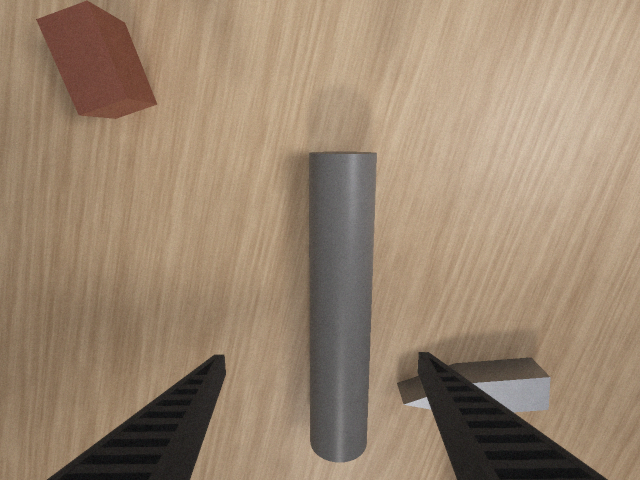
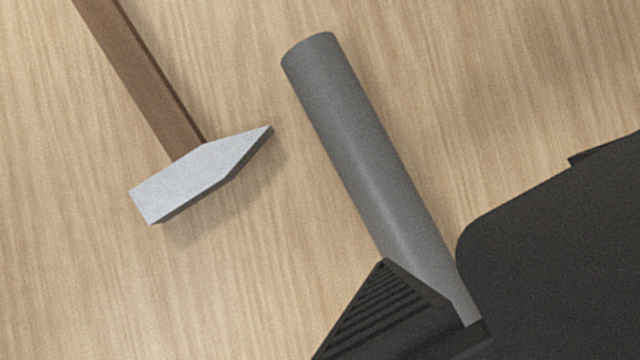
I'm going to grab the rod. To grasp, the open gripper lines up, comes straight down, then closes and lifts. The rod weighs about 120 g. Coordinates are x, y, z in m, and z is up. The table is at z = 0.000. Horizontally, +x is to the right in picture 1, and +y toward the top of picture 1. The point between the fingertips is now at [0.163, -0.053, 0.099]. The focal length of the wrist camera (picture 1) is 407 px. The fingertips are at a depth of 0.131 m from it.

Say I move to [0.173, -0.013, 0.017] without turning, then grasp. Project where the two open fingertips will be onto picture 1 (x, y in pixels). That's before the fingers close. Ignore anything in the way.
[277, 202] and [403, 201]

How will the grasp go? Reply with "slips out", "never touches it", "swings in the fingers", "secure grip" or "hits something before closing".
secure grip

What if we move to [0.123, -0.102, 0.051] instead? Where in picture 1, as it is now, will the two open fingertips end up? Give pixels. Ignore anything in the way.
[169, 403] and [302, 401]

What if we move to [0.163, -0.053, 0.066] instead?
[243, 320] and [398, 318]

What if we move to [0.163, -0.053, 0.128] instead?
[199, 426] and [445, 424]

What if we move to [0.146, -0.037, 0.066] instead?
[197, 282] and [356, 281]
